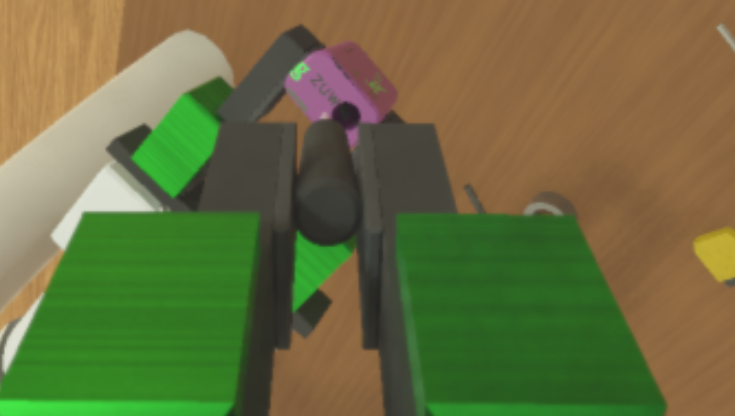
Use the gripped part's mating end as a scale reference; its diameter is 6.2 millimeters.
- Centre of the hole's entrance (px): (345, 116)
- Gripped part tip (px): (325, 114)
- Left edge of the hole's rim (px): (331, 116)
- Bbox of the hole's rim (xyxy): [331, 101, 360, 131]
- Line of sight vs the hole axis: 11 degrees
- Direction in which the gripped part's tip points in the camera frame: [0.00, -0.16, 0.99]
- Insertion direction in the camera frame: [0.17, -0.19, 0.97]
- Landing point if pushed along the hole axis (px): (336, 105)
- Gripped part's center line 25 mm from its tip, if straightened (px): (307, 127)
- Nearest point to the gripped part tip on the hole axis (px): (335, 126)

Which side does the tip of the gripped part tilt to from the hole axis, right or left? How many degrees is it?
10 degrees left

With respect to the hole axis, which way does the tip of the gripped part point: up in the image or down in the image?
Down

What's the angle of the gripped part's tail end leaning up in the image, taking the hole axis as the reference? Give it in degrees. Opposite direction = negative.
2

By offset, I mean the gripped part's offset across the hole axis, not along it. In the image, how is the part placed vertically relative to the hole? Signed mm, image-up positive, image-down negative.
+3.2 mm

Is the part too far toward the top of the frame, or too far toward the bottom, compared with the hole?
Too far toward the top
